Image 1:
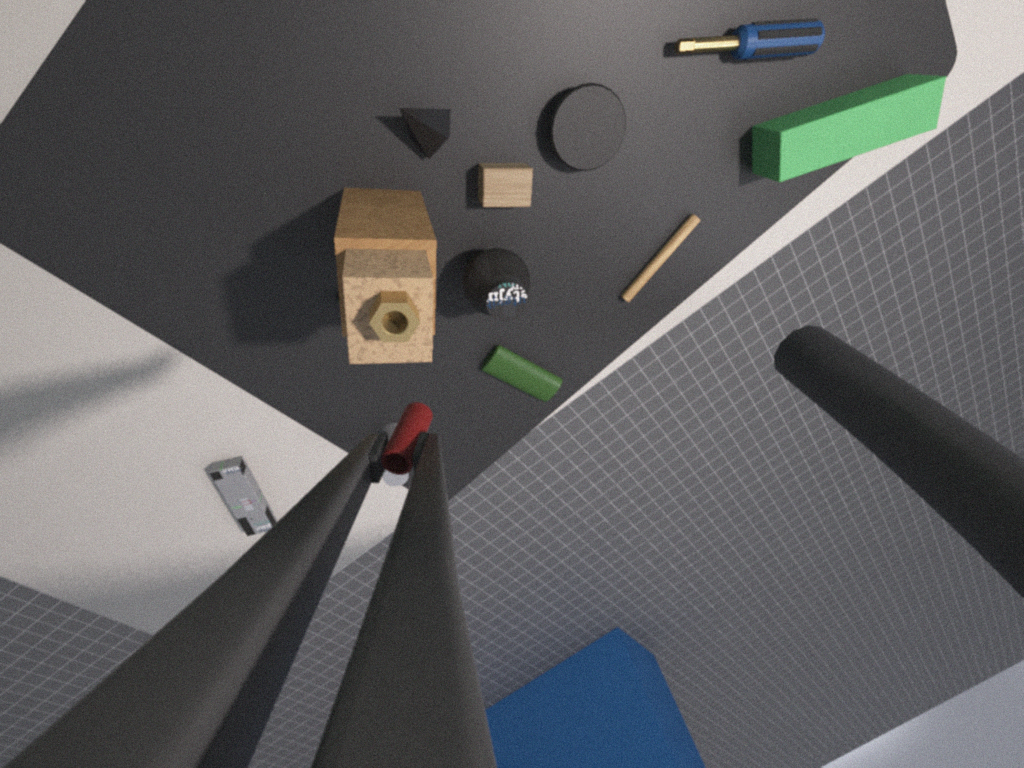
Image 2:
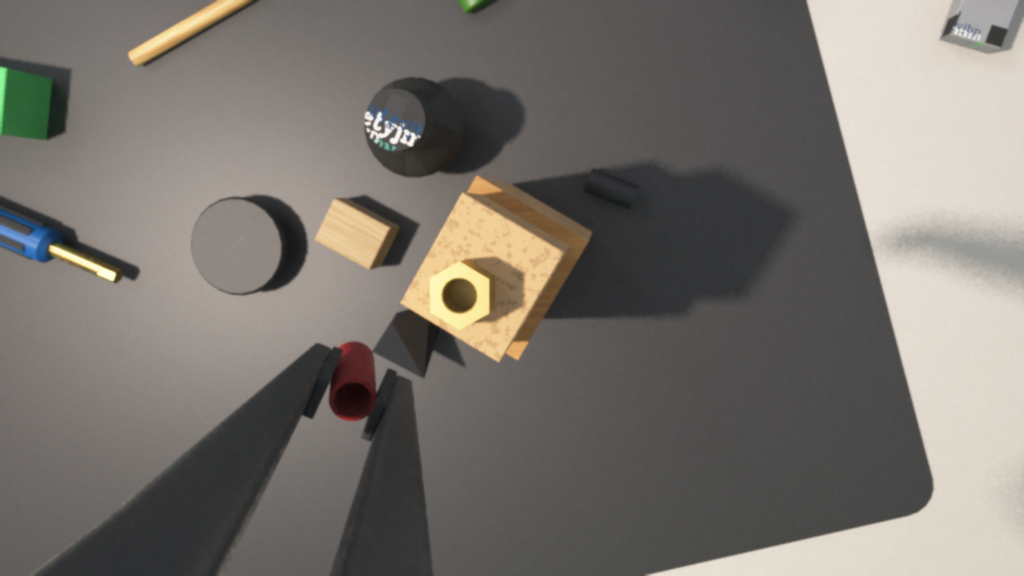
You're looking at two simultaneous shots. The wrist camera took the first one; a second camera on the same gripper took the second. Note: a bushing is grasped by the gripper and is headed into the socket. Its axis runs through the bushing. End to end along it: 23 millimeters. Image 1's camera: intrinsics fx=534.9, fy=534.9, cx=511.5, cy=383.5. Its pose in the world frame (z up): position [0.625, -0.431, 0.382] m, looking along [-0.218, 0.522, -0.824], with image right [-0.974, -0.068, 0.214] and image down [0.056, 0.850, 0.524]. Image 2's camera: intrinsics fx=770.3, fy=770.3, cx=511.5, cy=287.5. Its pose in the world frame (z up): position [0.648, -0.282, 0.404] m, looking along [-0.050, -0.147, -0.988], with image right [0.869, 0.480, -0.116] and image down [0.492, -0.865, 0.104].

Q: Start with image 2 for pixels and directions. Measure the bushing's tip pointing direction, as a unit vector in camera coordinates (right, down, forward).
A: [-0.19, -0.23, 0.95]
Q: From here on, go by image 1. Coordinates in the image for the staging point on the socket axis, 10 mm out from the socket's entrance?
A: [395, 333]
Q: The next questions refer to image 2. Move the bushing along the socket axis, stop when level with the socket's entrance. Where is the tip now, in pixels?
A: [435, 310]
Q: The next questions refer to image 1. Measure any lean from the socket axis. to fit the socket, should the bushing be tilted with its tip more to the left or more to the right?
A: left
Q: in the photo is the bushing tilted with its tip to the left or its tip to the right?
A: right
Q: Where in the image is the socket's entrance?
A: [395, 323]
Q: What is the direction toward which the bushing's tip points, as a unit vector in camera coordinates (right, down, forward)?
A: [0.12, -0.54, 0.83]
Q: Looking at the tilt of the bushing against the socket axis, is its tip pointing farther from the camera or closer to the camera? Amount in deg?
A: 1° closer
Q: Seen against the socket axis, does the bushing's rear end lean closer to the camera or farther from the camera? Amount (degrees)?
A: 1° farther
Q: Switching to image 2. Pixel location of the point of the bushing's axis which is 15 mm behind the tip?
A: [353, 385]
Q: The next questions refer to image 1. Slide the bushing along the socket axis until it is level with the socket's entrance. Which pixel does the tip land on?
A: [405, 305]
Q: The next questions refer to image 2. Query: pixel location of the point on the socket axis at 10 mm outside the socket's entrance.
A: [453, 299]
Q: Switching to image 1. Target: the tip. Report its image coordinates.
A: [418, 414]
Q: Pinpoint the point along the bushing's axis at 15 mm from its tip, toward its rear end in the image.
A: [404, 445]
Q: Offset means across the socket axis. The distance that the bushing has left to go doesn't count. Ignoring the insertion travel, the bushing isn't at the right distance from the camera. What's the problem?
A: It's too close to the camera.
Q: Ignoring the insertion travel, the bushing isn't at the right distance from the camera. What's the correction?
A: Move it farther from the camera.
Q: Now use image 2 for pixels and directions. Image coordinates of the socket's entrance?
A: [459, 295]
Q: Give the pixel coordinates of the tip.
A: [353, 360]
